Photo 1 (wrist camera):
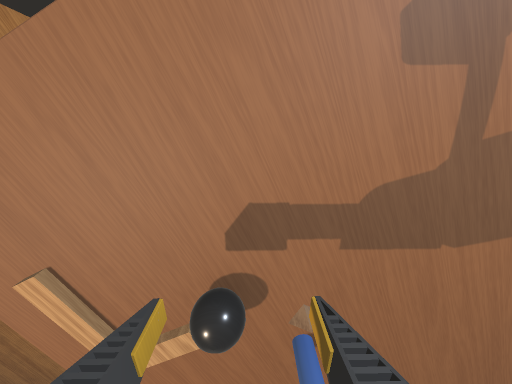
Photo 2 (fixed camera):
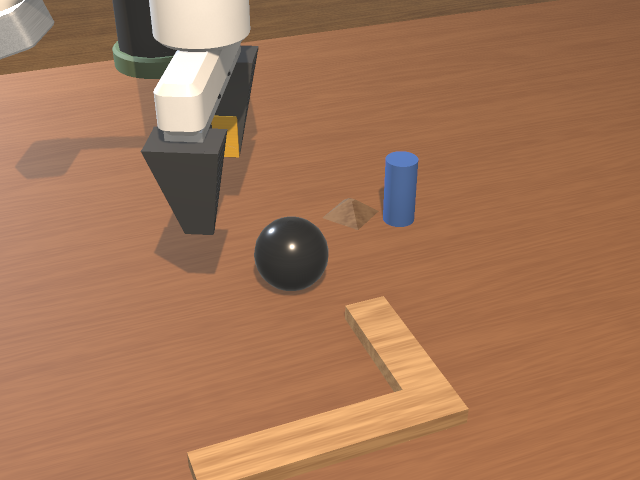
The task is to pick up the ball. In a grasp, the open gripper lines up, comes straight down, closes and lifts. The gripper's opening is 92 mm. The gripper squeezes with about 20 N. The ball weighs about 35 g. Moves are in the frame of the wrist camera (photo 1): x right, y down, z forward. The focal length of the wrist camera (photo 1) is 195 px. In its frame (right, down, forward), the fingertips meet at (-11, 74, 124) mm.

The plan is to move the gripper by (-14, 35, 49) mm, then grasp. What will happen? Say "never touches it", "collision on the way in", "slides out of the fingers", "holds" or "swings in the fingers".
holds

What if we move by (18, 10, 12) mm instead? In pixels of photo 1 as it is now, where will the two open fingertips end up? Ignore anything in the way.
(199, 312) and (331, 311)

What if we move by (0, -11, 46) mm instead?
(190, 264) and (295, 263)

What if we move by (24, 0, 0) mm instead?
(202, 308) and (346, 306)

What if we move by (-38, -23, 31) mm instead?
(135, 255) and (251, 254)

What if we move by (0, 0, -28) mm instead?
(138, 342) and (325, 339)

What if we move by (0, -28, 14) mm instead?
(174, 256) and (304, 255)
